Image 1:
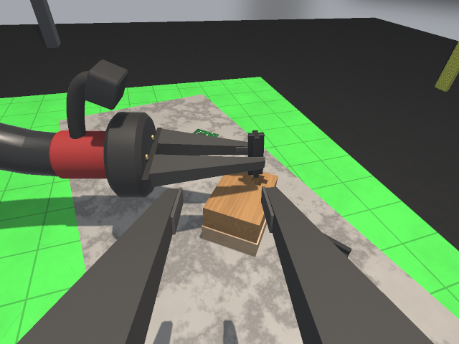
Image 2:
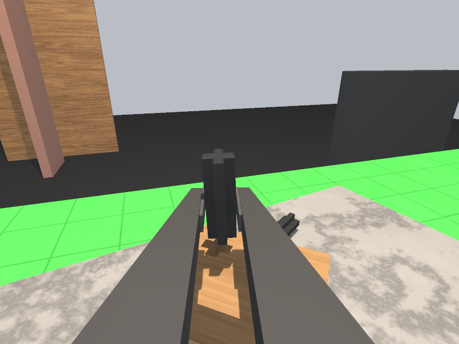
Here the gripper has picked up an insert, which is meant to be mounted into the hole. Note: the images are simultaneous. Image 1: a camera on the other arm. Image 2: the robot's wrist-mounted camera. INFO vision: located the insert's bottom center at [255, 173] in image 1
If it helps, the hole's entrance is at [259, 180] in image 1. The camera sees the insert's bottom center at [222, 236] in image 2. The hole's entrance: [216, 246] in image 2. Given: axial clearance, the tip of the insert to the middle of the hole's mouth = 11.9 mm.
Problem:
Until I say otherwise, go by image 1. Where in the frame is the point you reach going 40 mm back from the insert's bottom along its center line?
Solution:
[255, 141]
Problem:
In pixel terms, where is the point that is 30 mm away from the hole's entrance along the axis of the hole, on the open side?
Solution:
[262, 158]
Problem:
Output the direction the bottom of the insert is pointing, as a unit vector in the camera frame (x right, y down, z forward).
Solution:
[0.04, 0.79, 0.61]
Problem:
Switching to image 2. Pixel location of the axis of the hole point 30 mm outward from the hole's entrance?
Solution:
[216, 201]
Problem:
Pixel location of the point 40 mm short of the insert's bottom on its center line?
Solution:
[219, 172]
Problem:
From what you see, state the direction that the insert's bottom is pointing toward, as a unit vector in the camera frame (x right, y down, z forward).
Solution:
[0.03, 0.88, 0.46]
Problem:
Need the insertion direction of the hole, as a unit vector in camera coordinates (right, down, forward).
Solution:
[0.00, 0.92, 0.39]
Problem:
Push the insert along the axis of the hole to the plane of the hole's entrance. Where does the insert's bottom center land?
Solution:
[222, 253]
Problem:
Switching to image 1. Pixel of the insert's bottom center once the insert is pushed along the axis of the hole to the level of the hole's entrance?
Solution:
[254, 182]
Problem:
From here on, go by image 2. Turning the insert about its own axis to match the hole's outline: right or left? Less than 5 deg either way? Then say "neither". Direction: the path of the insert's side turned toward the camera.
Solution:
Left
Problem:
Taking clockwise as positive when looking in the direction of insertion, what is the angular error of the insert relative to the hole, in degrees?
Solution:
-24°
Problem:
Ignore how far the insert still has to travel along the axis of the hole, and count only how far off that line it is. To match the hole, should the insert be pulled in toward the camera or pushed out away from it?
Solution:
Pushed out
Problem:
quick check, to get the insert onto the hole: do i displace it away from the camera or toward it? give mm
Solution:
away from the camera, 6.4 mm
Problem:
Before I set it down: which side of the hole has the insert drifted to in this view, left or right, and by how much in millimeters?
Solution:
Right, 3.2 millimeters
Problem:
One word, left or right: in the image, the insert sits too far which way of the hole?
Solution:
right
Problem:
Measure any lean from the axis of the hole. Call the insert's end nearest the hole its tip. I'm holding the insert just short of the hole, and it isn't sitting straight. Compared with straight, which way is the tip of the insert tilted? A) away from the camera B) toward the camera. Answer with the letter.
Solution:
A
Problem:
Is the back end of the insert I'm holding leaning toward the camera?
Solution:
Yes.
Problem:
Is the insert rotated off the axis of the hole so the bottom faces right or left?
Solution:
Right
